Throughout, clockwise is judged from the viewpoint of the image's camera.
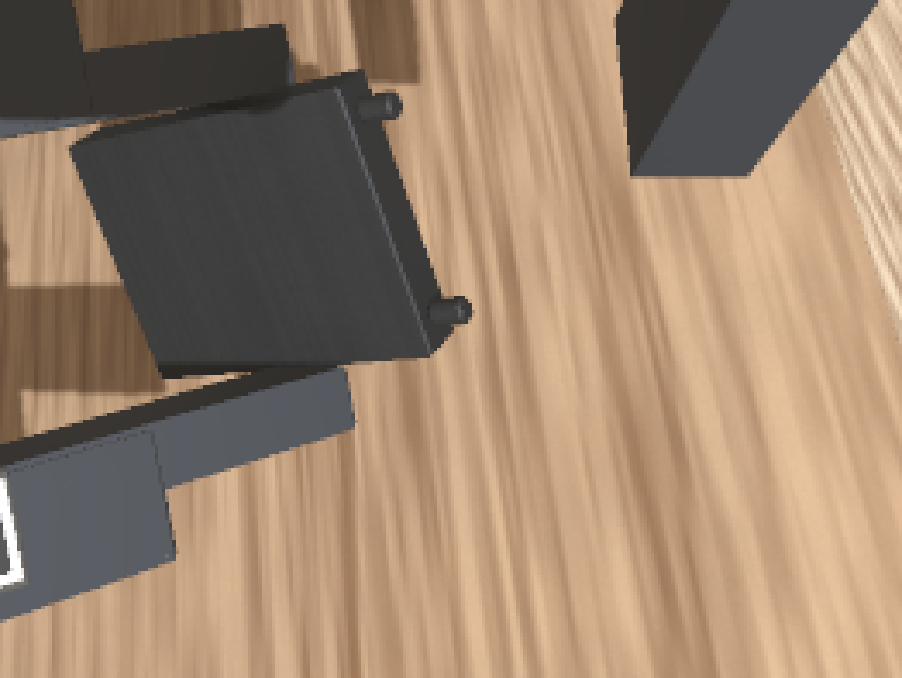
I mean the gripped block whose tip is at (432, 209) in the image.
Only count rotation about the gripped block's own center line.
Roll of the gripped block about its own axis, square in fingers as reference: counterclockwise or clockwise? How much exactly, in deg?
Counterclockwise, 14.9 degrees
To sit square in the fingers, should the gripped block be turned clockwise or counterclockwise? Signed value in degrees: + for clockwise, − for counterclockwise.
14.9
